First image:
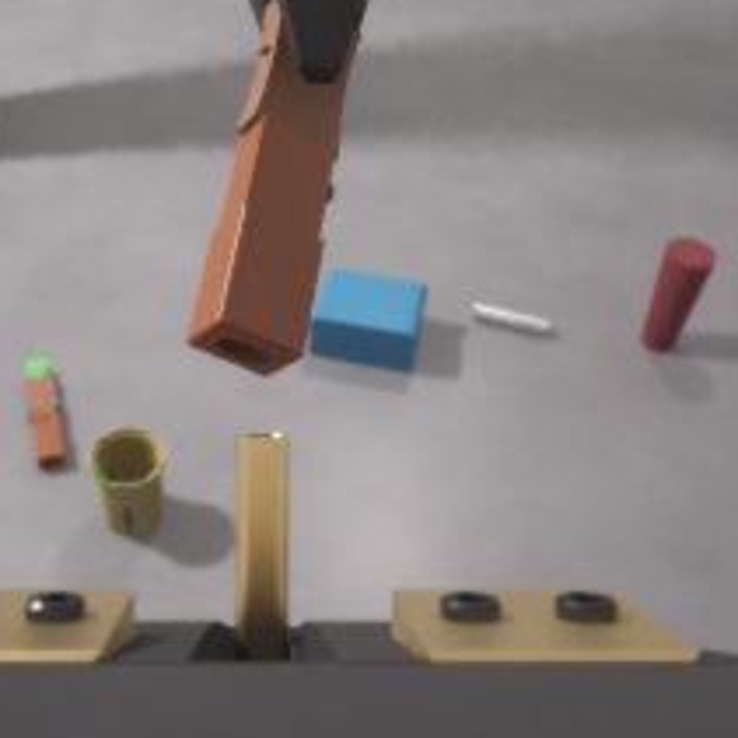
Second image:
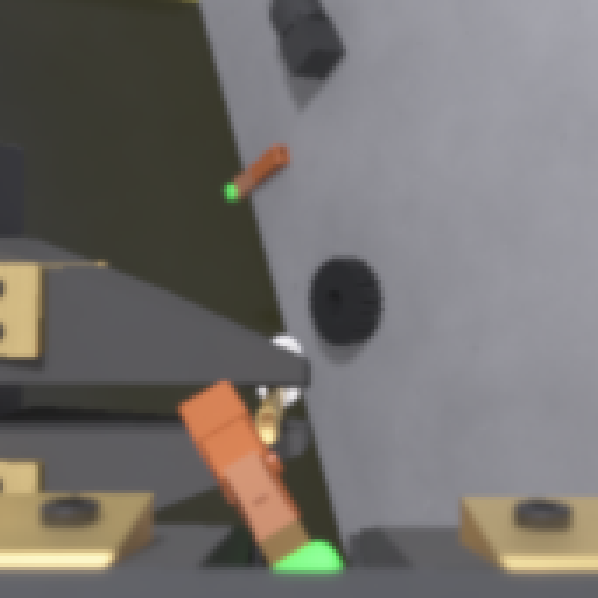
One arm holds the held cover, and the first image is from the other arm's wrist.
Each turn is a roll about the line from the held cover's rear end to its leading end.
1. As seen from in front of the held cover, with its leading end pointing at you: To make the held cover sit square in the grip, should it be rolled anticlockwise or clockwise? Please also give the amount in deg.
anticlockwise, 27 degrees

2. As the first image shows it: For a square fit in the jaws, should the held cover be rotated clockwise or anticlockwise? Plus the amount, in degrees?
anticlockwise, 27 degrees

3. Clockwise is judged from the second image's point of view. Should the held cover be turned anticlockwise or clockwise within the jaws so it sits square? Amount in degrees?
clockwise, 27 degrees
